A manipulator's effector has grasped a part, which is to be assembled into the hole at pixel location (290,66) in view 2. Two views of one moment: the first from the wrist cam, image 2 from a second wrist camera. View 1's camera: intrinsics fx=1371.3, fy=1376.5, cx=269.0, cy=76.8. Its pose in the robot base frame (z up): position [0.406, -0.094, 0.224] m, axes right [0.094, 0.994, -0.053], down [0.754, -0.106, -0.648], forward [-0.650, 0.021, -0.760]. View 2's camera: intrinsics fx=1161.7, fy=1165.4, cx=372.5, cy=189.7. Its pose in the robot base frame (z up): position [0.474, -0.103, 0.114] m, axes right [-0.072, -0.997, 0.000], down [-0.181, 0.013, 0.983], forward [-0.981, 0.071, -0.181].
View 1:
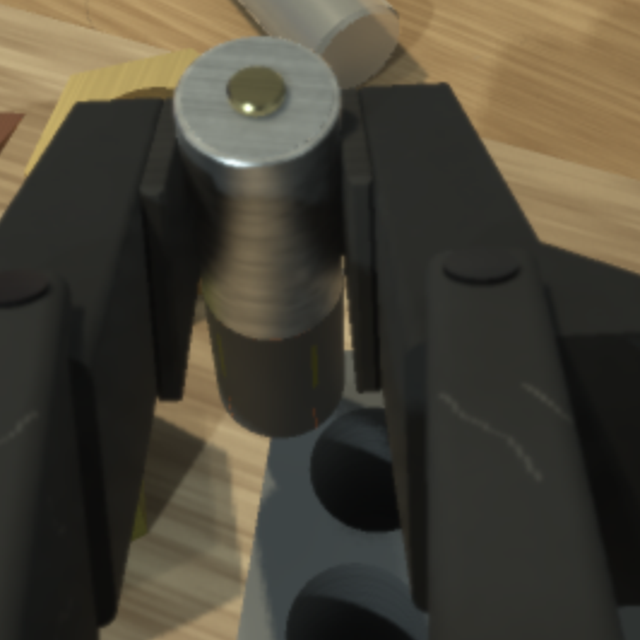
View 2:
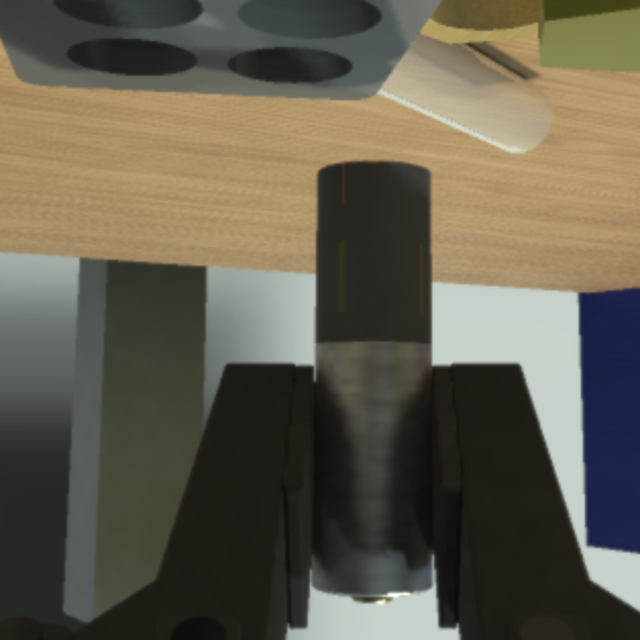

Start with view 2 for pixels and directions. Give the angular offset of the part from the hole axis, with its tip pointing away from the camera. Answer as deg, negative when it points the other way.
0
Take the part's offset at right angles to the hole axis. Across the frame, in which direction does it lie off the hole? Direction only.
right
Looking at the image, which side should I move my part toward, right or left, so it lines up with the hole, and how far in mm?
Left, 10 mm
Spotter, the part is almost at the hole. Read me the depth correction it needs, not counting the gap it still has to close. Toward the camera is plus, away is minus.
+5 mm
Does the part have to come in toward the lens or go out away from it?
in
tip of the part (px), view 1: [281, 380]
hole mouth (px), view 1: [375, 468]
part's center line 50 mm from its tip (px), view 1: [256, 95]
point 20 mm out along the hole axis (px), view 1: [376, 385]
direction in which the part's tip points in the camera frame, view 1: [0.05, 0.65, 0.76]
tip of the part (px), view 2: [374, 170]
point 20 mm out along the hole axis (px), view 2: [288, 227]
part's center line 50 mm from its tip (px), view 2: [372, 588]
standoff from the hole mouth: 12 mm
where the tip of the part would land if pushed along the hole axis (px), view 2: [374, 78]
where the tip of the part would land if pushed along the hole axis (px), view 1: [286, 429]
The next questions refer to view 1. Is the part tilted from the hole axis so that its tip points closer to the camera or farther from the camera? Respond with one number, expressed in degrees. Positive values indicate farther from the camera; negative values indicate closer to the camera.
0
